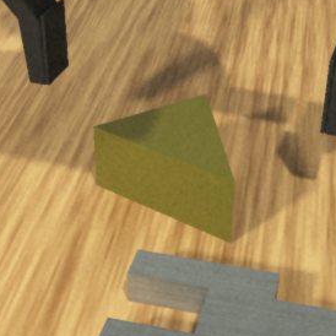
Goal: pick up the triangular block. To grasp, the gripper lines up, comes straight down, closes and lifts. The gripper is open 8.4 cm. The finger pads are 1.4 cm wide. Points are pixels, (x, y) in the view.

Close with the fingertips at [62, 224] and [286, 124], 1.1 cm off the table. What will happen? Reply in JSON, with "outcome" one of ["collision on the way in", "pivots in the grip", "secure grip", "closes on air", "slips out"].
{"outcome": "secure grip"}
